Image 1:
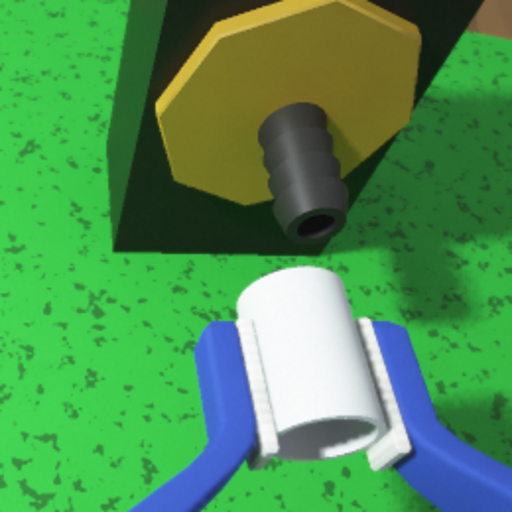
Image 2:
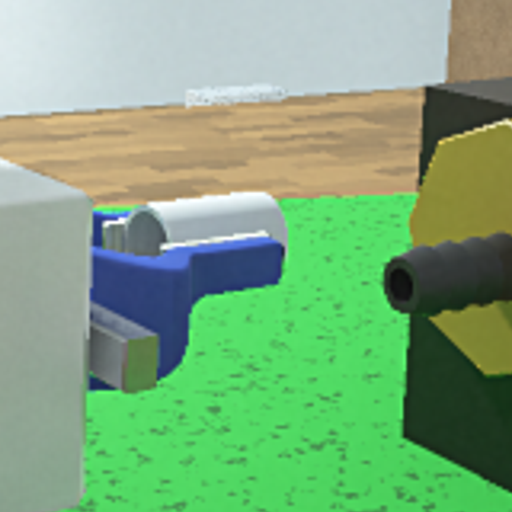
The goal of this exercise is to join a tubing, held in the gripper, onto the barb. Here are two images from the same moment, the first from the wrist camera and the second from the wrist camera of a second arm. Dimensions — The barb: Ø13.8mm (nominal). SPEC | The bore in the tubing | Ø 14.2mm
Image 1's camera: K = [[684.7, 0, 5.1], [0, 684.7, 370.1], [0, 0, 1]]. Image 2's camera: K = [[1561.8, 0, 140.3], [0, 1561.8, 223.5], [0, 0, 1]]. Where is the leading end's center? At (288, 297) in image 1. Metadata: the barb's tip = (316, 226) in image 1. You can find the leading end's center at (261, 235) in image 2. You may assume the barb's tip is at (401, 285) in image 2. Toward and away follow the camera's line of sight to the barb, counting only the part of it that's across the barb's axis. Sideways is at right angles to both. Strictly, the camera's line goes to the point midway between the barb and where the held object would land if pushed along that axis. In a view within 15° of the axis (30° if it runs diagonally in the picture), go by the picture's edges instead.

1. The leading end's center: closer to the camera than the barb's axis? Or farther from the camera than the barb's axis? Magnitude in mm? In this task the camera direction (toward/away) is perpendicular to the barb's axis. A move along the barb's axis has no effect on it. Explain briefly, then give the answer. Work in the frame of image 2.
Image 2: leading end at (261, 235), barb at (401, 285)
Image 1: leading end at (288, 297), barb at (316, 226)
Let g be the gap along the axis, d the offset away from image 2's camera, and s the offset downward in image 2
s ≈ -13.5 mm
In image 2 it looks 23.3 mm out along the axis: 0.76 g + 0.64 d + 0.02 s = 23.3
In image 1 it looks -6.4 mm across the axis (right is positive): -0.99 d - 0.16 s = -6.4
Solving: g = 23.7 mm, d = 8.6 mm
Answer: farther, 8.6 mm
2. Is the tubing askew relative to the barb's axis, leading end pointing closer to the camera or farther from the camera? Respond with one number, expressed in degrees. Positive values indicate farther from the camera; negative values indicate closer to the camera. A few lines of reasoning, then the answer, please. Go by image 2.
If it were straight, the tubing would be seen about 55° from end-on
It's seen about 53° from end-on
Its tail end leans 55 - 53 = 2° closer to the camera, so its leading end points farther from the camera
Answer: 2
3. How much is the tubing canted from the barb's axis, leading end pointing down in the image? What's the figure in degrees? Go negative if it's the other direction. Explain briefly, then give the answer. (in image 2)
Leading end at (261, 235)
20 mm back along its center line: (173, 247)
If it were straight, that would be at (171, 248)
The difference has a component of 1.2 px up in the image
At about 5.59 px/mm, that's 1.2 / 5.59 = 0.2 mm
Its tail end leans asin(0.2 / 20) = 1° that way, so its leading end points down in the image
Answer: 1
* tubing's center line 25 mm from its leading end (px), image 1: (323, 436)
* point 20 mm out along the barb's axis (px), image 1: (337, 313)
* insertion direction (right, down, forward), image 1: [0.03, -0.88, 0.48]
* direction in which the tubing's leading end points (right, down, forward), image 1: [0.00, -0.87, 0.50]
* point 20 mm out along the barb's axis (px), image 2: (317, 300)
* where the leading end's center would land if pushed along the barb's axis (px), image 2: (360, 220)
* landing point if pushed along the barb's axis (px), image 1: (266, 189)
